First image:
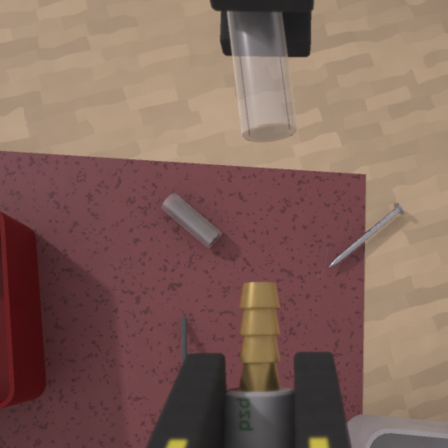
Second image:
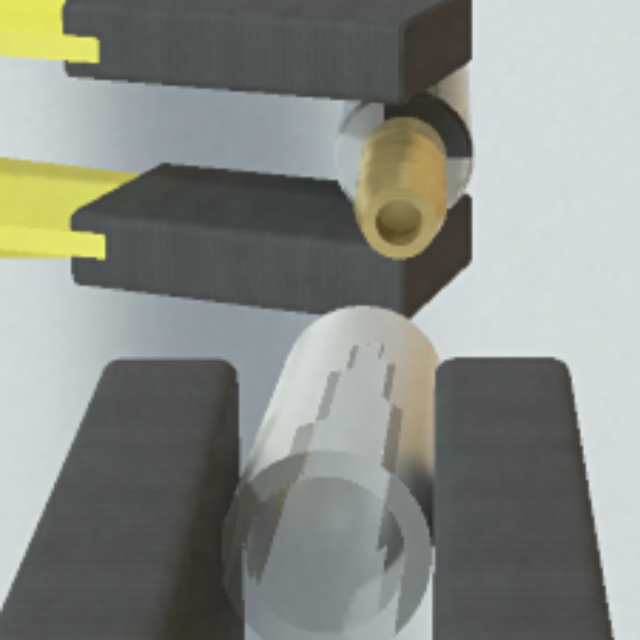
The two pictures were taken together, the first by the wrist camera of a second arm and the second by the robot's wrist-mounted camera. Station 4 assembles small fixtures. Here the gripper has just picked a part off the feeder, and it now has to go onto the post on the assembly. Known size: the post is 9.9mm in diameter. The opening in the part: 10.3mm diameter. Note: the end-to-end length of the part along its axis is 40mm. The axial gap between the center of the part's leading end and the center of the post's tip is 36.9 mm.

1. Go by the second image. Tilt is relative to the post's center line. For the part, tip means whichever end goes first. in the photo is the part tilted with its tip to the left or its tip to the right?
right

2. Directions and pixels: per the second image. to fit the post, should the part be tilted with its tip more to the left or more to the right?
left

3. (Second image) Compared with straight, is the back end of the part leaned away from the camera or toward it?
Toward the camera

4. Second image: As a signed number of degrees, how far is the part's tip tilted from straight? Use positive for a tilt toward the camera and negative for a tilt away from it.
-6°

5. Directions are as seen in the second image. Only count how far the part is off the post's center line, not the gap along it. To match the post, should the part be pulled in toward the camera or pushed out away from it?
Pulled in

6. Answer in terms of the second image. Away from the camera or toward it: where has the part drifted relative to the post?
Away from it

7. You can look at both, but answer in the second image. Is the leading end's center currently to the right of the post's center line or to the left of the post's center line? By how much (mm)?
2 mm left

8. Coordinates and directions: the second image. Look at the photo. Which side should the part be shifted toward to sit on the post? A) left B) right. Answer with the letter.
B
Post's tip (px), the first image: (259, 283)
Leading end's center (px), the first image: (269, 133)
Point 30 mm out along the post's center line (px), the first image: (258, 163)
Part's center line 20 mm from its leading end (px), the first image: (260, 57)
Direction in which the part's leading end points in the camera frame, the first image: [0.13, 0.98, -0.13]
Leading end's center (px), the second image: (363, 385)
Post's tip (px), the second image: (399, 222)
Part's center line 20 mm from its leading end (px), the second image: (347, 457)
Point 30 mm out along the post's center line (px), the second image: (392, 324)
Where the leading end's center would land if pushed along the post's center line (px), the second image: (377, 249)
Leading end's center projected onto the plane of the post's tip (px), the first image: (270, 282)
